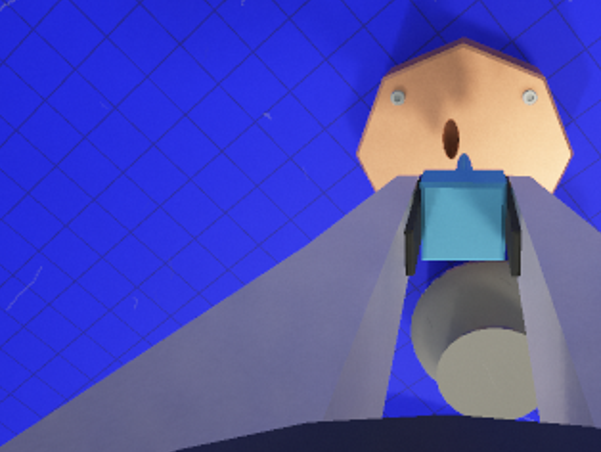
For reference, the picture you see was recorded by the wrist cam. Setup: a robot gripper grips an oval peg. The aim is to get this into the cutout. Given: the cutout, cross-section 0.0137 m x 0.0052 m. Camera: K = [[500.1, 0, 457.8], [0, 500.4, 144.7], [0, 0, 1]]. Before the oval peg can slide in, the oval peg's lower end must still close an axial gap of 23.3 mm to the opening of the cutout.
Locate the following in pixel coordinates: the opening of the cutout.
(451, 139)
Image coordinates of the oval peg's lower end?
(464, 174)
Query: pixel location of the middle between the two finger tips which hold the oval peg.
(463, 192)
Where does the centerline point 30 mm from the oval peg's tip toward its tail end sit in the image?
(463, 216)
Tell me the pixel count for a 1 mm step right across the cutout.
3.0
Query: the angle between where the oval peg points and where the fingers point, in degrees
0°
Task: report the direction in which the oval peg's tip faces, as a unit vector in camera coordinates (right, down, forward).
[0.02, -0.26, 0.97]
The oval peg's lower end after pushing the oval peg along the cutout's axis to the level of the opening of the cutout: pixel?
(465, 148)
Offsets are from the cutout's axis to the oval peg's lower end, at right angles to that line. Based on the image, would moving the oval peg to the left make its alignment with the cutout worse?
No
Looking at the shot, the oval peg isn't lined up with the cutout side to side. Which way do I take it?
Left
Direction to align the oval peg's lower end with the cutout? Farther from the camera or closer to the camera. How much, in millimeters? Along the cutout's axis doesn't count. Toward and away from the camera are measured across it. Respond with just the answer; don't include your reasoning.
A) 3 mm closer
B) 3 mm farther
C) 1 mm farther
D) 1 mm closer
A
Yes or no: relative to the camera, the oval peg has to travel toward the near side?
Yes
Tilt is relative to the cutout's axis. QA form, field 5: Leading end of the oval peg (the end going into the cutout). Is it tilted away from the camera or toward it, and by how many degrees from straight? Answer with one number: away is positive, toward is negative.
3°
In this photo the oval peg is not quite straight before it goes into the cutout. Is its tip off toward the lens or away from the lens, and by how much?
Away from the lens, 3°
